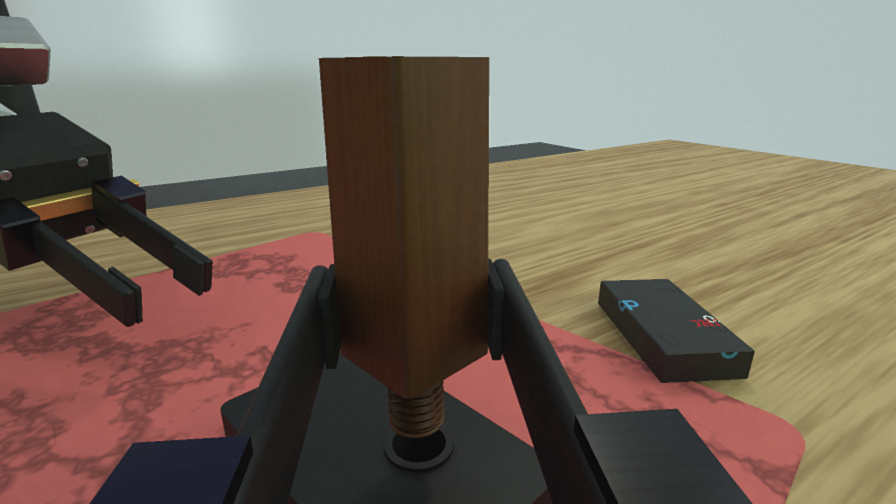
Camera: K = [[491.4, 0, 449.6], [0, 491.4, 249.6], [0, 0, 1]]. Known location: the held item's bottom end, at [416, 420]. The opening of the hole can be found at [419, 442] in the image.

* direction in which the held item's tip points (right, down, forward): [0.00, 0.94, 0.35]

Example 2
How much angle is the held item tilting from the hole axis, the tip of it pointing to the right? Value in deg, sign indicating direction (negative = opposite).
1
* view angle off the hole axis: 48°
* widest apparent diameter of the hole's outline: 54 px
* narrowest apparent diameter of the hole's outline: 39 px
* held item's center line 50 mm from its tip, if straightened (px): [412, 258]

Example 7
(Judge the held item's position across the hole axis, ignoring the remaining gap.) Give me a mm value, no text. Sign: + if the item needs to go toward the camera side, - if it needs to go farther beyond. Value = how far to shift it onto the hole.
-6.2

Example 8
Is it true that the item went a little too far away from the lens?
No
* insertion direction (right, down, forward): [0.00, 0.93, 0.36]
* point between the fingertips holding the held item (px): [412, 294]
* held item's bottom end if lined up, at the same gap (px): [418, 405]

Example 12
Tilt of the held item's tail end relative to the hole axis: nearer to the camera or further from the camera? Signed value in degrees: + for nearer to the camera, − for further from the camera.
0
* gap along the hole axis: 13.5 mm
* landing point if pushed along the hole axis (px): [417, 457]
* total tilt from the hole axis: 1°
